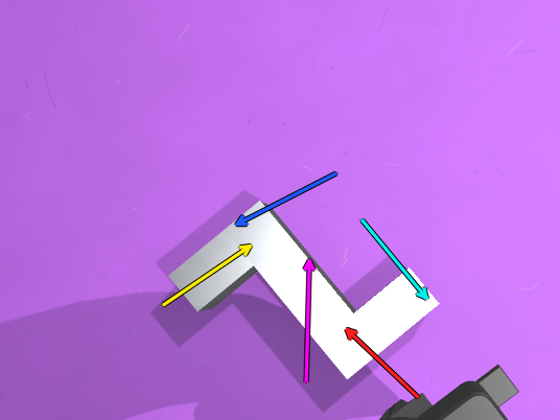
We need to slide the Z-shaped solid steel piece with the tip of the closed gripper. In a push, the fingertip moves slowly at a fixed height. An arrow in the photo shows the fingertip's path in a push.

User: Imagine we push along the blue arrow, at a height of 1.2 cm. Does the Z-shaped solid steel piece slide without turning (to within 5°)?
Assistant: No
